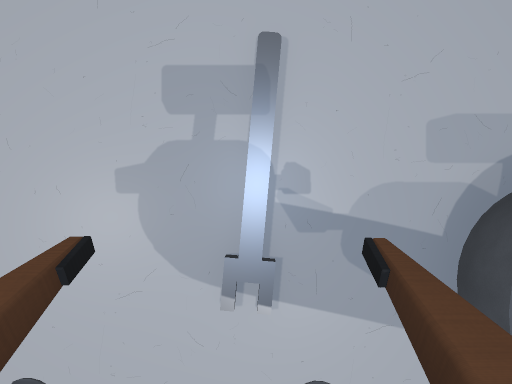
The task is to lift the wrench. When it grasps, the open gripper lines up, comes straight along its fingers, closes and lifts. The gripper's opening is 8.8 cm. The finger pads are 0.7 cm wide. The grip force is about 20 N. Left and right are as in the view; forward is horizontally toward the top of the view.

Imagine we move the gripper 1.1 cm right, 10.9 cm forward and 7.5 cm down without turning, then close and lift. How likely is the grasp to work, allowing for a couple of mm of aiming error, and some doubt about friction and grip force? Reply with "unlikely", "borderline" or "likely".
unlikely
